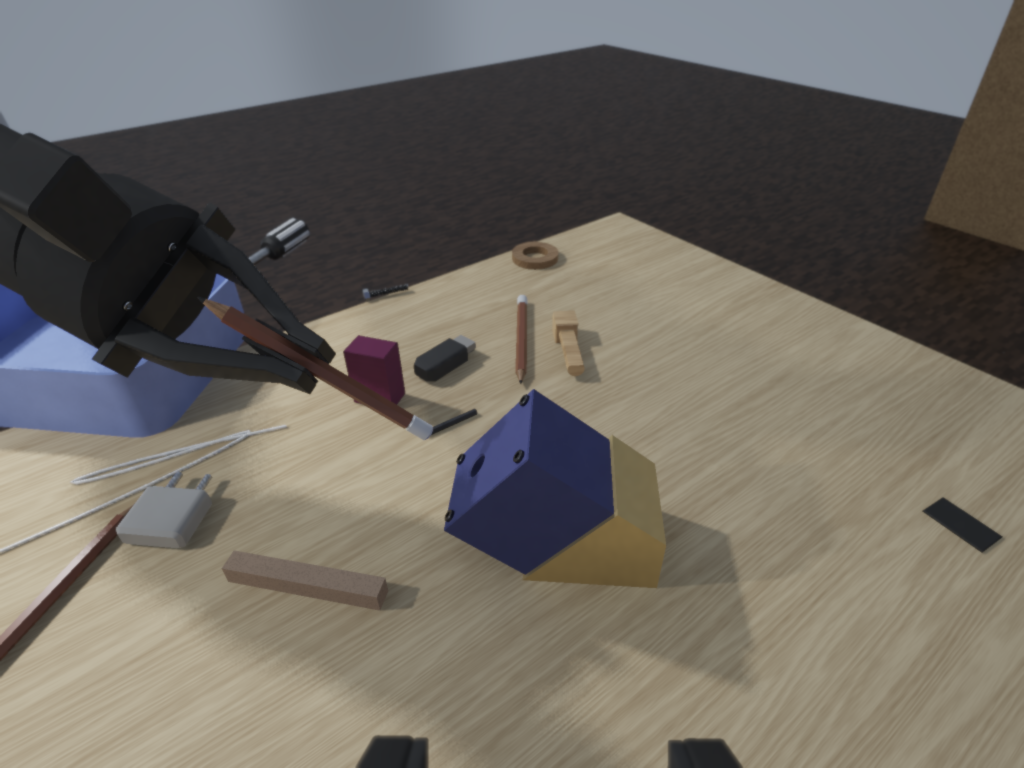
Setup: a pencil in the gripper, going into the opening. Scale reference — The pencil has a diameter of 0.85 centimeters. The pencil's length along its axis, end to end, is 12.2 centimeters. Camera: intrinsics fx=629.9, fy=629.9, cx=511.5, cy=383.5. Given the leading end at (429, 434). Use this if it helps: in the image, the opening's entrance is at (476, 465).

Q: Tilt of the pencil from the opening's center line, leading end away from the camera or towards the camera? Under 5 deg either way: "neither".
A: neither
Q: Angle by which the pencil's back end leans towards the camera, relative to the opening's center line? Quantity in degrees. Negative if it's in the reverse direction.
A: 0.0
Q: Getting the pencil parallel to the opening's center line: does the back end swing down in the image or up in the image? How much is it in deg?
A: 0.3 deg up
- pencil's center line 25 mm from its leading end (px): (386, 408)
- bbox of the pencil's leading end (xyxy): [425, 428, 433, 439]
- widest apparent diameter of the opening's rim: 25 px
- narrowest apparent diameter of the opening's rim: 9 px
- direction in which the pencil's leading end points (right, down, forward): [0.79, 0.52, 0.33]
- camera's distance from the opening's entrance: 32.9 cm
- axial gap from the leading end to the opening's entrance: 0.0303 m
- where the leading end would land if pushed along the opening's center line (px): (477, 462)
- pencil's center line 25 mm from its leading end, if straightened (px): (387, 408)
